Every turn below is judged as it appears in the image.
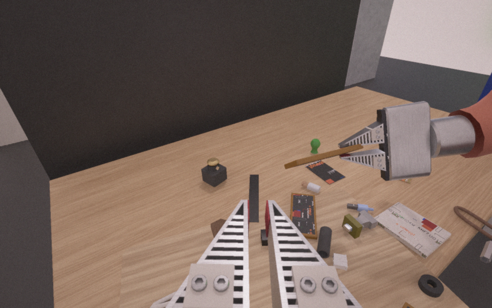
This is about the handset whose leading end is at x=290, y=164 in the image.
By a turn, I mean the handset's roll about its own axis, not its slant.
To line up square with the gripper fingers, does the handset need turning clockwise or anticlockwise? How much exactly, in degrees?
20° clockwise
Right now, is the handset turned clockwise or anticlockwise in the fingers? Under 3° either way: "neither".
anticlockwise
